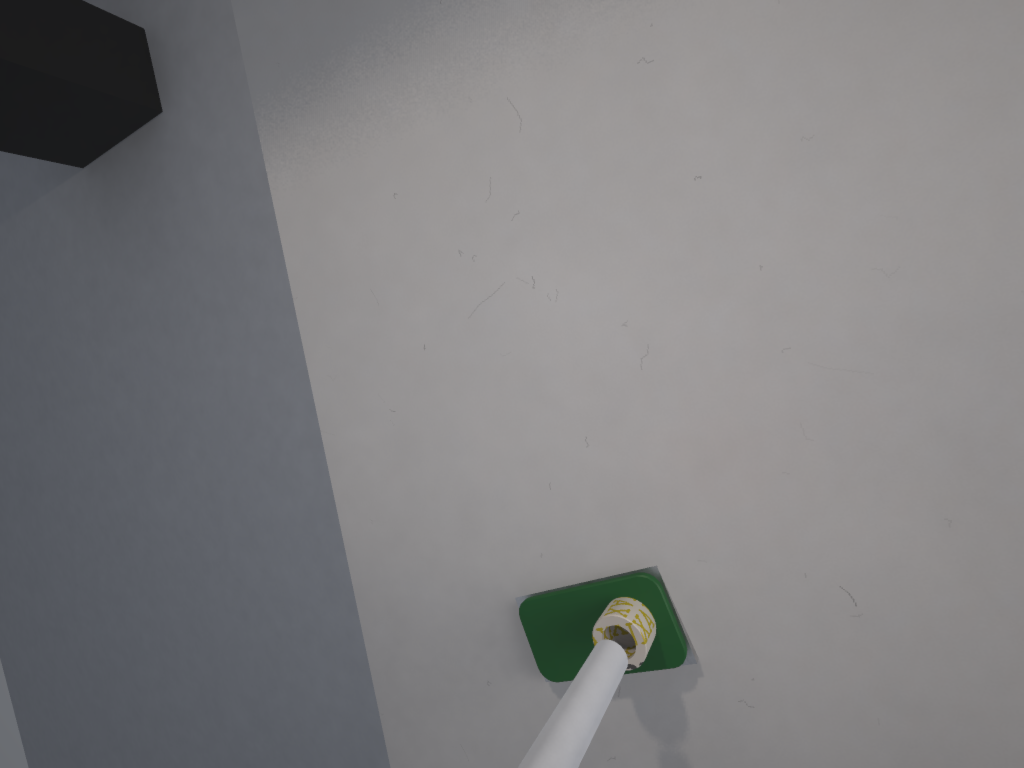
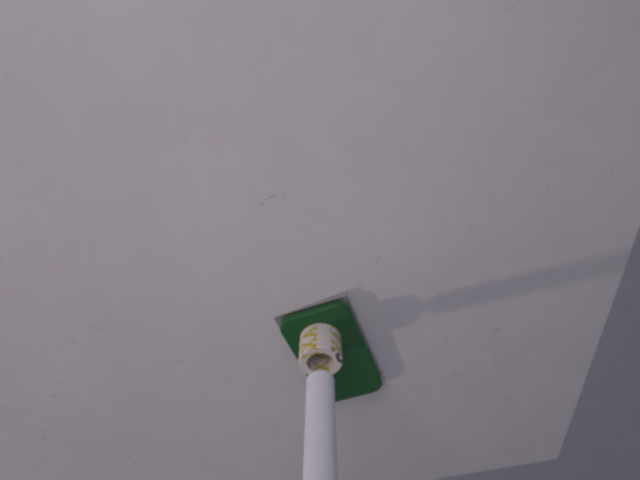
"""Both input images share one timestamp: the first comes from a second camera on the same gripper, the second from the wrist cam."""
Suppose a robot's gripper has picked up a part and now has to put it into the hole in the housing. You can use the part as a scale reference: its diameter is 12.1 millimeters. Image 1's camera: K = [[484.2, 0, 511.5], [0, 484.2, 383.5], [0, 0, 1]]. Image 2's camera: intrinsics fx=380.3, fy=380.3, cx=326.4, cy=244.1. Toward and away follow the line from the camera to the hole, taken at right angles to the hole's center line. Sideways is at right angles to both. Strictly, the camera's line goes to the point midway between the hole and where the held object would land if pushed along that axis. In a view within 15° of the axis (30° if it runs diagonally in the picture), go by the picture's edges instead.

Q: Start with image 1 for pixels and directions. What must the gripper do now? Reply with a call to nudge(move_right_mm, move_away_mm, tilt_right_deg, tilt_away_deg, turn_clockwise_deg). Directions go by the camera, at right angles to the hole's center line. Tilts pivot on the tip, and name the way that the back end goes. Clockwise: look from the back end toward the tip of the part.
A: nudge(0.0, 0.0, 0, 0, 0)
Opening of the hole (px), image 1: (618, 642)
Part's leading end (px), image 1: (610, 657)
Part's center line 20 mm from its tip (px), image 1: (591, 691)
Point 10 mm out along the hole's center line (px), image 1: (610, 657)
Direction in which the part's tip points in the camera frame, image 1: [0.48, -0.05, 0.88]
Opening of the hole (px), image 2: (320, 362)
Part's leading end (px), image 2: (320, 380)
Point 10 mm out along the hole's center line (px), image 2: (320, 380)
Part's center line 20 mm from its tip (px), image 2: (320, 422)
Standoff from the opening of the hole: 9.5 mm
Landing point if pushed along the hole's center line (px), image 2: (320, 362)
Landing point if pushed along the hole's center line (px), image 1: (618, 642)
